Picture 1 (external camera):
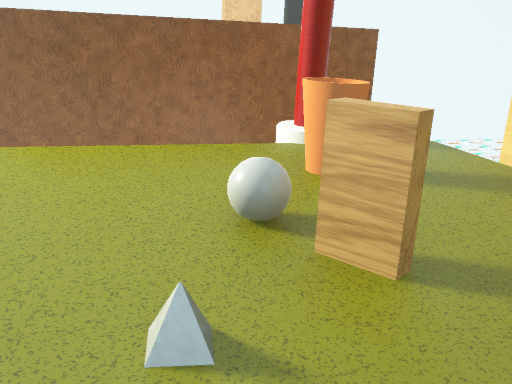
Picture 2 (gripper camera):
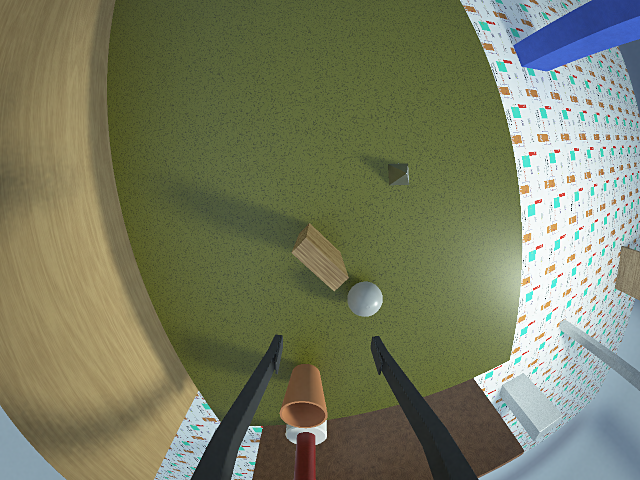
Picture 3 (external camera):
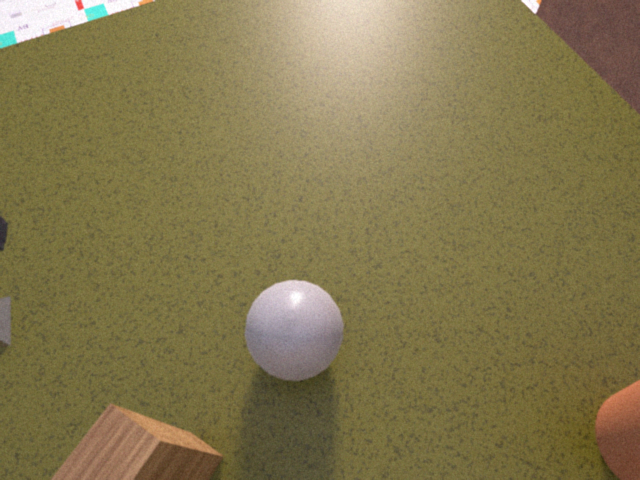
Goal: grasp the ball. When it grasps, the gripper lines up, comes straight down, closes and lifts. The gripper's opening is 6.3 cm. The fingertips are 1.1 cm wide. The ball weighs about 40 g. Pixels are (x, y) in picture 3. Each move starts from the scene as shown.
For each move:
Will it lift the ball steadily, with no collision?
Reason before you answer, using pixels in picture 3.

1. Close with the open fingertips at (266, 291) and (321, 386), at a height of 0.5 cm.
Way in: clear.
The fingers overlap it by 4.6 cm from their tips.
Width at the pads: 5.0 cm
Once gripped, the pads press on it head-on.
Weight: about 40 g
Center of mass: (294, 329), 0.1 cm horizontally from the middle of where it's gripped
The pads can hold that.
Answer: Yes.

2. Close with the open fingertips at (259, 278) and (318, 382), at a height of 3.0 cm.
Way in: clear.
The fingers overlap it by 2.0 cm from their tips.
Width at the pads: 4.8 cm
Once gripped, the pads press on it about 10° from head-on.
Weight: about 40 g
Center of mass: (294, 329), 0.3 cm horizontally from the middle of where it's gripped
The pads can hold that.
Answer: Yes.
